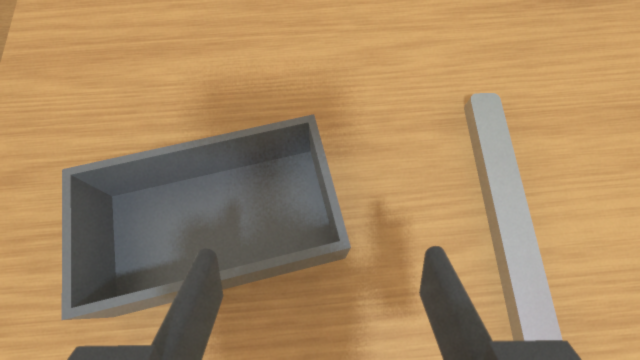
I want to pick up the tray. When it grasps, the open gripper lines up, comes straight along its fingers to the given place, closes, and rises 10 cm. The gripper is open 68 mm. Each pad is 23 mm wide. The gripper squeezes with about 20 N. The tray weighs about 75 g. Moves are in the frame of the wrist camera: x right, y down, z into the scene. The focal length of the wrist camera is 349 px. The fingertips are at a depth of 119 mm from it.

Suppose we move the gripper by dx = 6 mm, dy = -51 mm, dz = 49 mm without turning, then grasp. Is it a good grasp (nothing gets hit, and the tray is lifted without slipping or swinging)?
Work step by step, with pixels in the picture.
Open fingertips: (263, 140) and (404, 139)
Their height above the table: 48 mm
Way in: clear.
Between the pads: nothing. They close 1 mm short of it.
Answer: No.

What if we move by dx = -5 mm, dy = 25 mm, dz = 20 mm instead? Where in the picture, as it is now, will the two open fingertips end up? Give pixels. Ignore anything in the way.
(223, 322) and (394, 320)

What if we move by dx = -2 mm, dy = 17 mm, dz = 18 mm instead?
(229, 305) and (403, 303)

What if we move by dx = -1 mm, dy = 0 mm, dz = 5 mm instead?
(223, 269) and (414, 266)

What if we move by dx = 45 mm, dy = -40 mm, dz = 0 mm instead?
(353, 157) and (553, 154)

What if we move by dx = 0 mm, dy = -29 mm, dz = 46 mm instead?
(248, 186) and (392, 184)

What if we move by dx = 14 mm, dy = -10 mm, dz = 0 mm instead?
(262, 242) and (461, 240)

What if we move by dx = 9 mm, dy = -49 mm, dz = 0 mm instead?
(246, 130) and (446, 127)

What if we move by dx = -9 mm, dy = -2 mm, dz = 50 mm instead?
(231, 242) and (371, 240)
